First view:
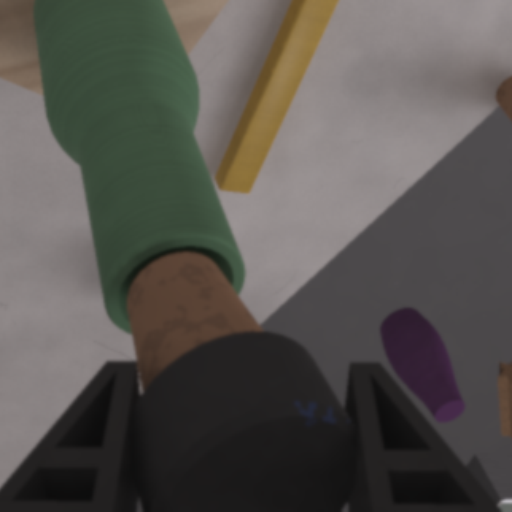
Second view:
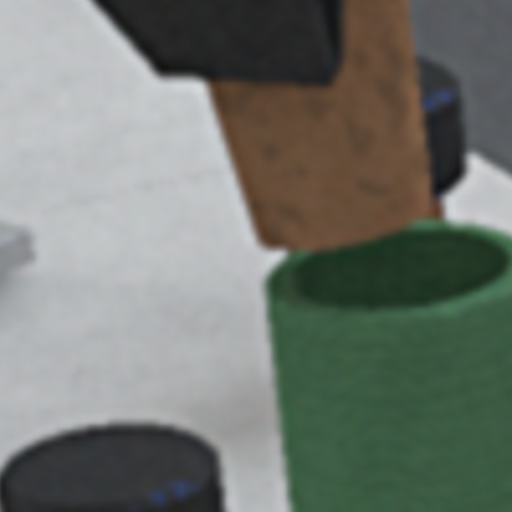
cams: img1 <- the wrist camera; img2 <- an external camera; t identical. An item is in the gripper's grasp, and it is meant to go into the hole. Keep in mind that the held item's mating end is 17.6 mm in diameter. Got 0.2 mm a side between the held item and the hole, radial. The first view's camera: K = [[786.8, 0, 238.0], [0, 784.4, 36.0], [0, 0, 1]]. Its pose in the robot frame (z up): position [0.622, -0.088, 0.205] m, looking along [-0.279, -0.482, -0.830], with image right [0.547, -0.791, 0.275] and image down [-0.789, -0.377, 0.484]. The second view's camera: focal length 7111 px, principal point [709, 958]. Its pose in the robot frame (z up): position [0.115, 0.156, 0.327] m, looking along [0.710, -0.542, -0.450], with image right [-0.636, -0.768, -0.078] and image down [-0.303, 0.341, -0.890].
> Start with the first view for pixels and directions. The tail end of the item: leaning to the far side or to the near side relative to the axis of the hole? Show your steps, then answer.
Tip at [175, 294]
30 mm back along its center line: [247, 463]
If it were straight, that would be at [230, 493]
The difference has a component of 19.1 px to the near side
At about 4.88 px/mm, that's 19.1 / 4.88 = 3.9 mm
Its tail end leans asin(3.9 / 30) = 7° that way, so its tip points to the far side
Answer: near side
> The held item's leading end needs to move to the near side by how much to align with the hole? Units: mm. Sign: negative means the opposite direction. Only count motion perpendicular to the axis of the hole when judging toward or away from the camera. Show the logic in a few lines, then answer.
The first view: tip at [175, 294], hole at [177, 290]
The second view: tip at [344, 223], hole at [399, 268]
Let g be the gap along the axis, d the offset away from the first view's camera, and s the offset to the right in the first view
s ≈ -0.3 mm
In the first view it looks 0.5 mm out along the axis: 0.75 g + 0.66 d = 0.5
In the second view it looks -4.0 mm across the axis (right is positive): 0.98 d + 0.2 s = -4.0
Solving: g = 4.2 mm, d = -4.0 mm
Answer: -4.0
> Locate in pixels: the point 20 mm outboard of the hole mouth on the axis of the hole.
[209, 404]
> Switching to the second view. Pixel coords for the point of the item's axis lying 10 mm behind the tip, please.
[318, 103]
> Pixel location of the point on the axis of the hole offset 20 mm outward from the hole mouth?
[375, 33]
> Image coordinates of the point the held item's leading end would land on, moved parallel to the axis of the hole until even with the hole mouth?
[350, 271]
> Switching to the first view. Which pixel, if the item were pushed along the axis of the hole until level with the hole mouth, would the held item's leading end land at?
[169, 273]
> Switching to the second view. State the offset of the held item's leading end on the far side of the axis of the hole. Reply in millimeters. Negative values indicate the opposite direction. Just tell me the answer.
0.5
